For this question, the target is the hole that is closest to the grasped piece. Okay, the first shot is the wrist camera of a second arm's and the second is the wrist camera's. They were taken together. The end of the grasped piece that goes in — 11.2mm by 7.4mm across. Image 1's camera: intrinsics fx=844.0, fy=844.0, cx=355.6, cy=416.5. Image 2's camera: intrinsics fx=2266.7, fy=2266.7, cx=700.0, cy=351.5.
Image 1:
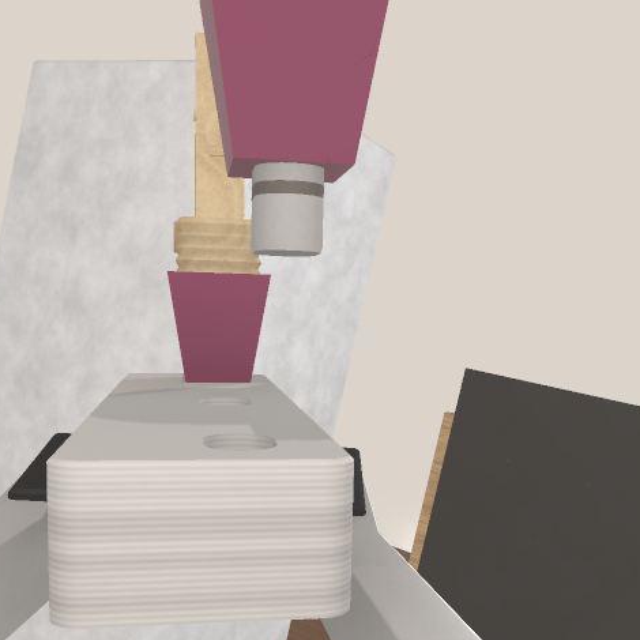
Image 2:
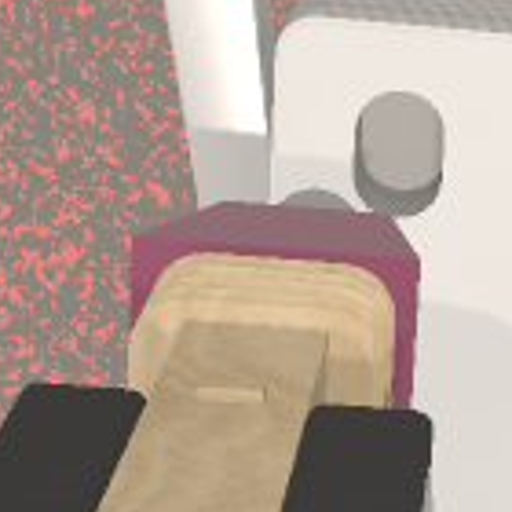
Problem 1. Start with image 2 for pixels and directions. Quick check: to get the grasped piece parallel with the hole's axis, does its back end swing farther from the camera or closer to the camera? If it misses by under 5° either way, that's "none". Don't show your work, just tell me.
none
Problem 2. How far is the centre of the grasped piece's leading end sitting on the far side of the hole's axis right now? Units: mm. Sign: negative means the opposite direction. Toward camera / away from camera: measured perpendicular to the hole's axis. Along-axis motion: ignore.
3.8
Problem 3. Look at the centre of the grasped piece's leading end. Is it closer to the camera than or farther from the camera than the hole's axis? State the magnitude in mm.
3.8 mm farther
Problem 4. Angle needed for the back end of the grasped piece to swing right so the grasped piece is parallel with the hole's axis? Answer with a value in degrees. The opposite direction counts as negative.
0
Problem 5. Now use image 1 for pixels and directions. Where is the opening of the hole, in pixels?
(239, 441)
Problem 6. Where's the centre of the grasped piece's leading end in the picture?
(286, 253)
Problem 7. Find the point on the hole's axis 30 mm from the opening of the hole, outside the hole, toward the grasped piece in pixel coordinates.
(242, 157)
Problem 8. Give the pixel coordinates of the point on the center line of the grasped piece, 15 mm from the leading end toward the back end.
(288, 112)
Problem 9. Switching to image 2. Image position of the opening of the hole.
(398, 155)
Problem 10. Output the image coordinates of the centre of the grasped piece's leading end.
(315, 253)
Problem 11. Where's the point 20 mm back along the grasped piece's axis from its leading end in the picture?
(286, 342)
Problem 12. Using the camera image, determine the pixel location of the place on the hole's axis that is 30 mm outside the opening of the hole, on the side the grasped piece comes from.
(371, 264)
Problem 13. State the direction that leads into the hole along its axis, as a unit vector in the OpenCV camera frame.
[-0.06, -0.36, 0.93]
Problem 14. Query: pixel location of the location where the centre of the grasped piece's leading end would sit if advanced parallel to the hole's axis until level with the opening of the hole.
(339, 180)
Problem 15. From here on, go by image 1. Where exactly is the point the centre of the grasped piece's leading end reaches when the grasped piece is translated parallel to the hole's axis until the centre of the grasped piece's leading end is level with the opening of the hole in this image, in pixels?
(283, 437)
